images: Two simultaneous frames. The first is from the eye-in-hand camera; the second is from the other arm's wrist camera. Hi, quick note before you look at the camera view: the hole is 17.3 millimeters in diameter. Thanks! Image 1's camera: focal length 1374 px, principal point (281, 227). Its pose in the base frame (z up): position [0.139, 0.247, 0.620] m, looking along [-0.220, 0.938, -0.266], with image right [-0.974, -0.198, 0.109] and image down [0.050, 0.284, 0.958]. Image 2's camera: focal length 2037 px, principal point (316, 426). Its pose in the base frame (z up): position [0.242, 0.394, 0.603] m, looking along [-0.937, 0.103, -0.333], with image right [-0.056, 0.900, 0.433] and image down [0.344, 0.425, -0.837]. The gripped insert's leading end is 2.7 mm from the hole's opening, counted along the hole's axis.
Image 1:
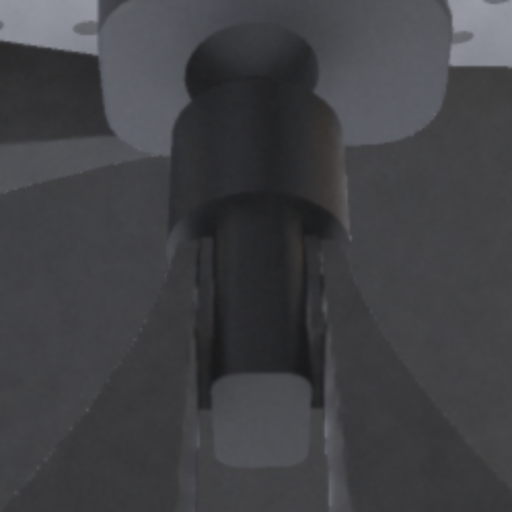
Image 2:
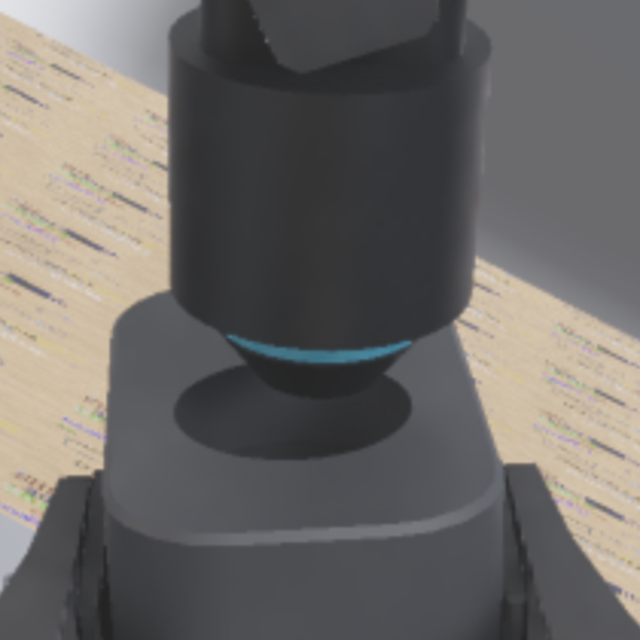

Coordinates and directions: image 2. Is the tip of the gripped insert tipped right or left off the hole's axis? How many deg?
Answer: Left, 3 deg
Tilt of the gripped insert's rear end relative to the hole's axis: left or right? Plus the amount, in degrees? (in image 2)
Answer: Right, 3 deg
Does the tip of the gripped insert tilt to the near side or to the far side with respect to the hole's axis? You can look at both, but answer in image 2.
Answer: Far side
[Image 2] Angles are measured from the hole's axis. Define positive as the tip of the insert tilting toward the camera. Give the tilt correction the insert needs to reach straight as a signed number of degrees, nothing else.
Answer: 4
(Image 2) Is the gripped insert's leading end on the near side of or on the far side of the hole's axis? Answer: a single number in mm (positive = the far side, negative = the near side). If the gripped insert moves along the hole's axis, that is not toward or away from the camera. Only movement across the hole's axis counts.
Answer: 0.5
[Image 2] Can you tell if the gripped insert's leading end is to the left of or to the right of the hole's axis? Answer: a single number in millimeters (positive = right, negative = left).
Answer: 1.9
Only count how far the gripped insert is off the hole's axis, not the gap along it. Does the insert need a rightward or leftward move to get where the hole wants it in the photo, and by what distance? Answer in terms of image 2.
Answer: Leftward, 1.9 mm
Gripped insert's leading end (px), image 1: (256, 101)
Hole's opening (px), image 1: (252, 76)
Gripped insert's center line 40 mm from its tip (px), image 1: (260, 362)
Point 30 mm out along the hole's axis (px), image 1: (272, 250)
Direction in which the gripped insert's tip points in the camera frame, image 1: [-0.02, -0.77, 0.64]
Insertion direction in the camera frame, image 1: [-0.09, -0.73, 0.68]
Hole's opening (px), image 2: (292, 406)
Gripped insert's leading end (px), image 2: (317, 369)
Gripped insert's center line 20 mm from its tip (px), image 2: (327, 106)
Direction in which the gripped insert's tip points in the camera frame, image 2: [-0.03, 0.87, 0.49]
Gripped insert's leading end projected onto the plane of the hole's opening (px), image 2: (318, 402)
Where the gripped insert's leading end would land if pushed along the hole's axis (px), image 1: (255, 87)
